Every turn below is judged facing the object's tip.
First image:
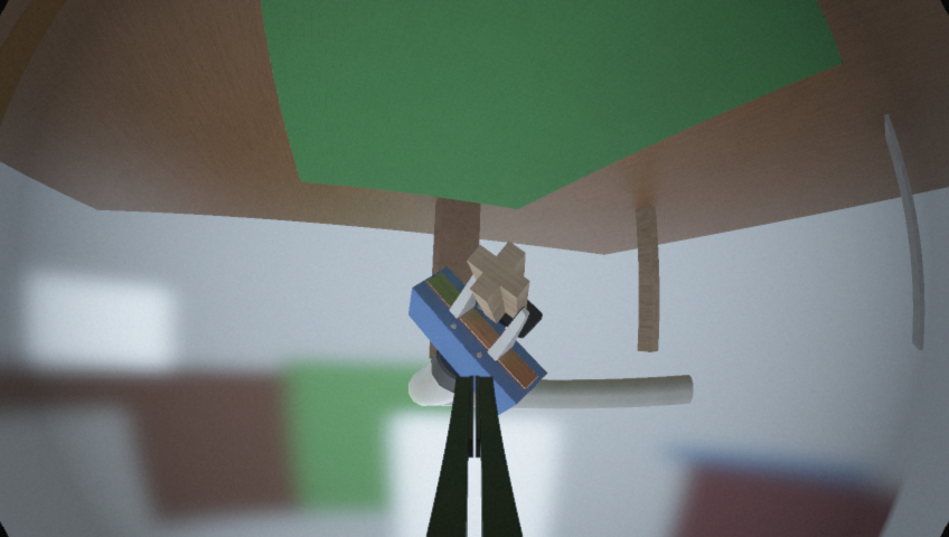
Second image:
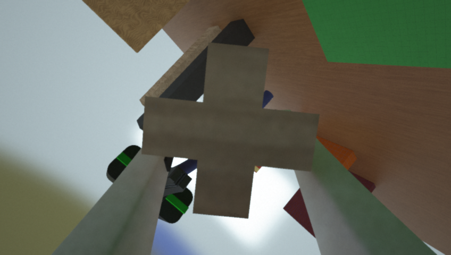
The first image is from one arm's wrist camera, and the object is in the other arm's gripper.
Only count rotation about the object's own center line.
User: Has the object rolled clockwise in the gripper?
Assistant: no

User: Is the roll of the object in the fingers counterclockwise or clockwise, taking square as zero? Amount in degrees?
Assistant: counterclockwise, 9°
